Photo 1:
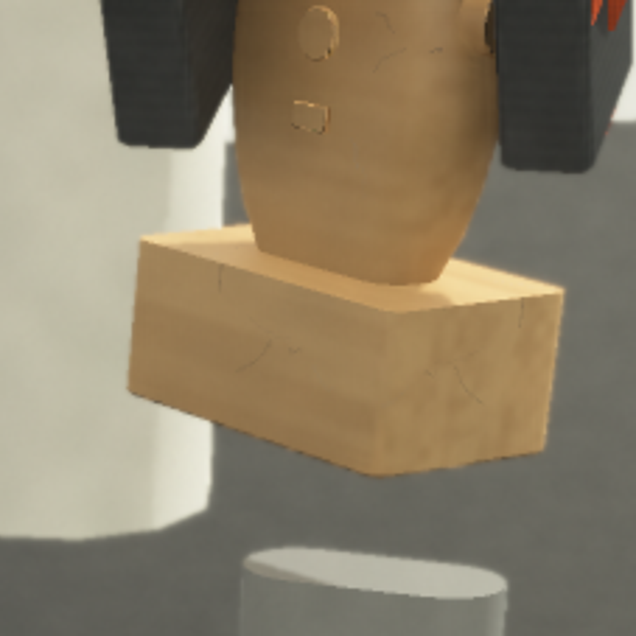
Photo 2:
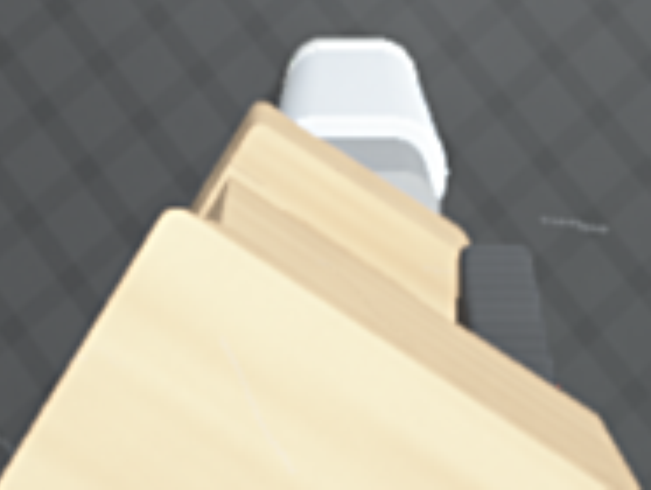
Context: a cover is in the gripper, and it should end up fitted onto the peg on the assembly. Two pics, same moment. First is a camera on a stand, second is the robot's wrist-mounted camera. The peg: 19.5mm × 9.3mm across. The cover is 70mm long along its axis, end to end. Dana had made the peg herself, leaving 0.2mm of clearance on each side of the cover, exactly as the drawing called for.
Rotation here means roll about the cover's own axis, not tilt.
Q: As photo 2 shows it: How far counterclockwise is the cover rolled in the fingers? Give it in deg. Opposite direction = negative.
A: -31.5
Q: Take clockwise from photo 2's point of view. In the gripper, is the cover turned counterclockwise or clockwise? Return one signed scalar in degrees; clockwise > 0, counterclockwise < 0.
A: 31.5
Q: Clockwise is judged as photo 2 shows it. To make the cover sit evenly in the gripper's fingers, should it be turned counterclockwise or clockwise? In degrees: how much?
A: 31.5 deg counterclockwise
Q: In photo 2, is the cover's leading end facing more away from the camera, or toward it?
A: Away
